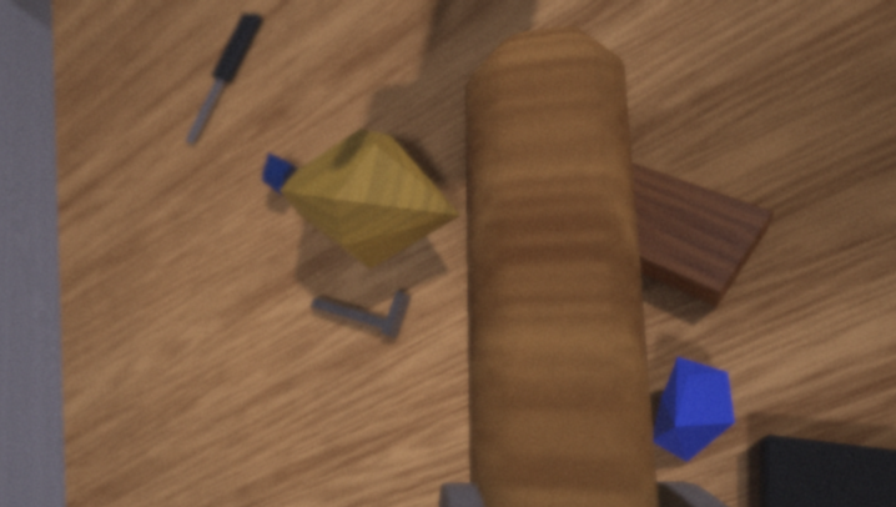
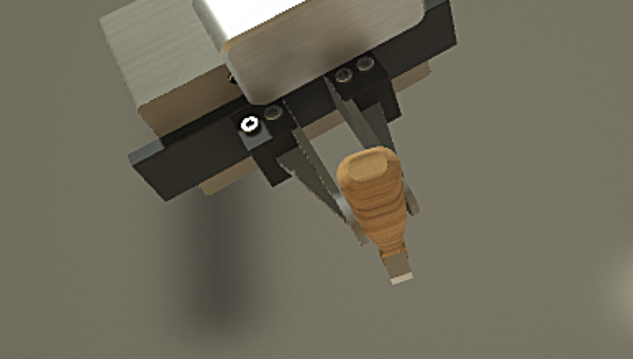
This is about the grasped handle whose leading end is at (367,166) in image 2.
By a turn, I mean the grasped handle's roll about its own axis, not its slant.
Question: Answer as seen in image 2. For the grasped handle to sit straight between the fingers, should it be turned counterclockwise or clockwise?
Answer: counterclockwise

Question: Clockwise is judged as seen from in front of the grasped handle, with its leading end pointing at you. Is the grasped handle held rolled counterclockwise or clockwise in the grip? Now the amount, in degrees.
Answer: clockwise, 13°
